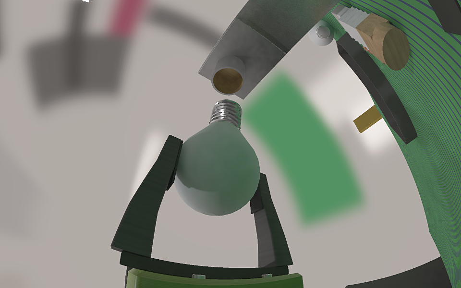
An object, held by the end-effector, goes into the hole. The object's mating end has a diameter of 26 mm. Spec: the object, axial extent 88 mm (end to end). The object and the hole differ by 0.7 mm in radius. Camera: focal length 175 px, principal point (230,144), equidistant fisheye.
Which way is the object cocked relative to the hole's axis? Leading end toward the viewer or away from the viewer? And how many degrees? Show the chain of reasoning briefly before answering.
If it were straight, the object would be seen about 38° from end-on
It's seen about 44° from end-on
Its rear end leans 44 - 38 = 6° away from the viewer, so its leading end points toward the viewer
=> 6° toward
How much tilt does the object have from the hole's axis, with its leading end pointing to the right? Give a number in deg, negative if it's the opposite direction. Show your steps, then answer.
Leading end at (227,109)
50 mm back along its center line: (218,159)
If it were straight, that would be at (221,156)
The difference has a component of 2.4 px to the left
At about 1.47 px/mm, that's 2.4 / 1.47 = 1.6 mm
Its rear end leans asin(1.6 / 50) = 2° that way, so its leading end points to the right
=> +2
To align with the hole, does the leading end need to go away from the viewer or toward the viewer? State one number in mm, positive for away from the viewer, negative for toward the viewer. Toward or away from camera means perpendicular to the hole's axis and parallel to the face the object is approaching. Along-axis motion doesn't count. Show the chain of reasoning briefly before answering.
Leading end at (227,109), hole at (227,81)
Gap along the axis ≈ 22.9 mm
Pushed straight in, it lands at (229,95)
Its miss has a component of 13.3 px away from the viewer
Scale that way ≈ 0.89 px/mm
Offset = 13.3 / 0.89 = 14.9 mm
=> -14.9
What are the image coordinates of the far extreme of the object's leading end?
(226,118)
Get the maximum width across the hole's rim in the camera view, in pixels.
30
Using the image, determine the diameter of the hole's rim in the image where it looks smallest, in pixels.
25
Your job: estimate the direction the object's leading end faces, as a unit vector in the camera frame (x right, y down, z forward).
[0.12, -0.81, 0.57]
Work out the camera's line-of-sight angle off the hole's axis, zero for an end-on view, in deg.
29
